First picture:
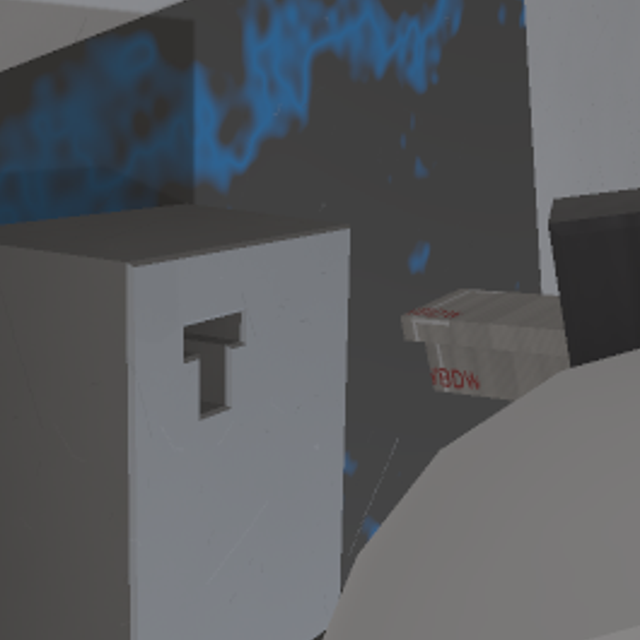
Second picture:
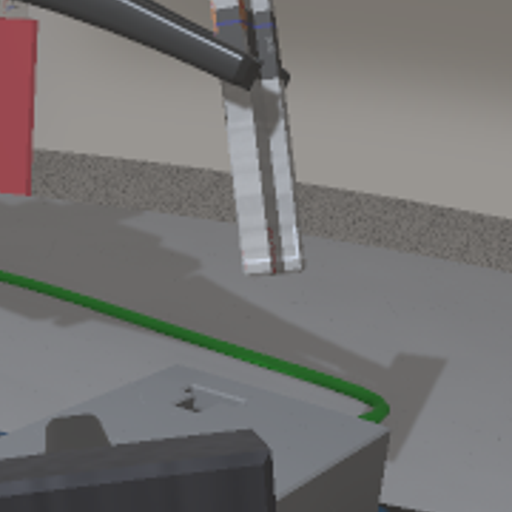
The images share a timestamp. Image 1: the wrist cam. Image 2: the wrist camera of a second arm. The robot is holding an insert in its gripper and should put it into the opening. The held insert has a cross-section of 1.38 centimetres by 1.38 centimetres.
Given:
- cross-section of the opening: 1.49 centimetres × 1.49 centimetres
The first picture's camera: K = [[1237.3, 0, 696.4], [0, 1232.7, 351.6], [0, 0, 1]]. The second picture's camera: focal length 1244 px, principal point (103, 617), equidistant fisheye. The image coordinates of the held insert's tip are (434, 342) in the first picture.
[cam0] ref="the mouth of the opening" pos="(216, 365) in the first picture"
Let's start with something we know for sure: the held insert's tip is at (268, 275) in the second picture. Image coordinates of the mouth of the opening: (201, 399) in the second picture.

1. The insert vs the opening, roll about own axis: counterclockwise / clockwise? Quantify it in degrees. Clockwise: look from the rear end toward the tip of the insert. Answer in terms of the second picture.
11 deg counterclockwise
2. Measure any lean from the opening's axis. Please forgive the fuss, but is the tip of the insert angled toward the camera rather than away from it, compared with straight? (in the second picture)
Yes
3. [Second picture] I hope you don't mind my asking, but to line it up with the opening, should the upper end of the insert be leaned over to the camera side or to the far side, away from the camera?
Camera side
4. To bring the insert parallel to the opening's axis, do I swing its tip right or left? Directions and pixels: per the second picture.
Left
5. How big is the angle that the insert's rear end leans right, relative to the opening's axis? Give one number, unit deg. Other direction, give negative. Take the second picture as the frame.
-12
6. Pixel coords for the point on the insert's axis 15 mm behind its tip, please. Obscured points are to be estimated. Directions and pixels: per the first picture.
(508, 350)
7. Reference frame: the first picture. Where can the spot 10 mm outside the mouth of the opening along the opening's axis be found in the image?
(272, 374)
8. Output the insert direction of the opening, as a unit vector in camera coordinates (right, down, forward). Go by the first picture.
[-0.97, -0.14, 0.22]
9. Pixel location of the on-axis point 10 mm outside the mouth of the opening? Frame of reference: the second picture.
(205, 359)
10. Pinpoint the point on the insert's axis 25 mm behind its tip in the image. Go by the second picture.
(256, 167)
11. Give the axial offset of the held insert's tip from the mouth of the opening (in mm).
31.8
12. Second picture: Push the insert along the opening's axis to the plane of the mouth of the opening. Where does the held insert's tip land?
(254, 405)
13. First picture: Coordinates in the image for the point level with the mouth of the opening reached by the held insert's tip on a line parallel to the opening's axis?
(257, 316)
